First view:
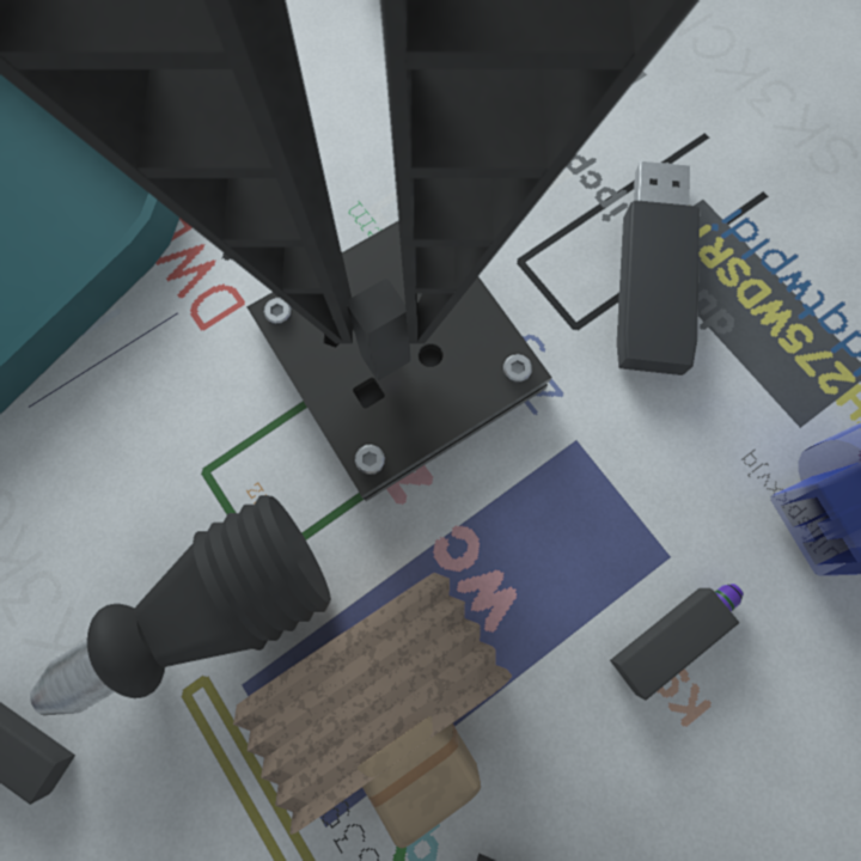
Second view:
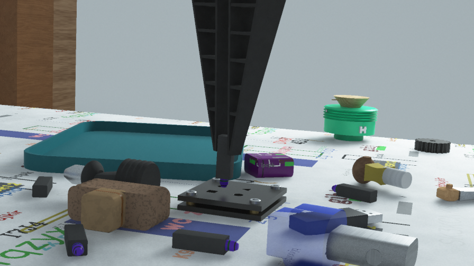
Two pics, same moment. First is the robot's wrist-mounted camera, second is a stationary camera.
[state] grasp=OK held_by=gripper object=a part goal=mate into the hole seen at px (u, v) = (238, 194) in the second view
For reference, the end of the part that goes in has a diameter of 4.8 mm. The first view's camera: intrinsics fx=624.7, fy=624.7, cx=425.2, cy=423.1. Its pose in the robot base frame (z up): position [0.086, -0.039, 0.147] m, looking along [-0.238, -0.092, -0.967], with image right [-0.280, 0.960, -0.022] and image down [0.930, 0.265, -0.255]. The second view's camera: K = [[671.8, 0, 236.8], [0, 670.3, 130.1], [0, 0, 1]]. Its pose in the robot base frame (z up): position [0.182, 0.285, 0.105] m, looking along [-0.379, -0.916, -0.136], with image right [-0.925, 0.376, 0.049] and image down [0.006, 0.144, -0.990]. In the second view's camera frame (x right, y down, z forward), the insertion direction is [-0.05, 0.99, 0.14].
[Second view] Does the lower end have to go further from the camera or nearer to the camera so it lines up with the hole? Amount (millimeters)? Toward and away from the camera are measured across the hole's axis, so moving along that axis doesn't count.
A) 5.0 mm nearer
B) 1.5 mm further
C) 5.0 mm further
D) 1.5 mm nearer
A

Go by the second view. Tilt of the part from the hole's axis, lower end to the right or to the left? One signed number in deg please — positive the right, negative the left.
-1

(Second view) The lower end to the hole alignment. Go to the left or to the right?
right

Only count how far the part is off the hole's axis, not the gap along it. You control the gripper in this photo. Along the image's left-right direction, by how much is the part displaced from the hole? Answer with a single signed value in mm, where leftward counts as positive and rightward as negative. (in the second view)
+8.5 mm

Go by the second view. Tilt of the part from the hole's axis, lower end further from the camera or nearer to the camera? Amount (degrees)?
1 deg further
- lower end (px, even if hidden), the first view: (387, 366)
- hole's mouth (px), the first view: (430, 355)
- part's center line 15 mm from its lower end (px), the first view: (382, 339)
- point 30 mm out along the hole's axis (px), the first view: (428, 292)
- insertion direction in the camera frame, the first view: [0.02, 0.25, 0.97]
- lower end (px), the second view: (223, 186)
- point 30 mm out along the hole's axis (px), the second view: (241, 142)
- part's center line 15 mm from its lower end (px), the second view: (225, 161)
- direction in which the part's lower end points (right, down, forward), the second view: [-0.06, 0.99, 0.15]
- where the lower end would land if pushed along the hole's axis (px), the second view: (223, 192)
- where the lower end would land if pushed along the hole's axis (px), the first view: (388, 370)
